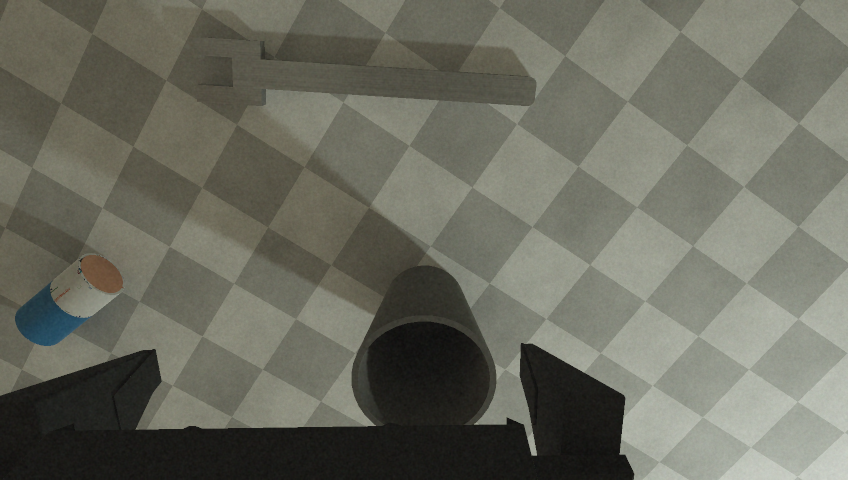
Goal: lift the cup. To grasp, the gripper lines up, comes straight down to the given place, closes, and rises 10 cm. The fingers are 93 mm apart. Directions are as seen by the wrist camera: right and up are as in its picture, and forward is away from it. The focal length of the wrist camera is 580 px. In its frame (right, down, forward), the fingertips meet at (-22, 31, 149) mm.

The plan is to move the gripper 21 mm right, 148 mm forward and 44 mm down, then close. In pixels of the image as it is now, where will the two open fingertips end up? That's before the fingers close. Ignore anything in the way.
(331, 389) and (512, 386)

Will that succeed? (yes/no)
no
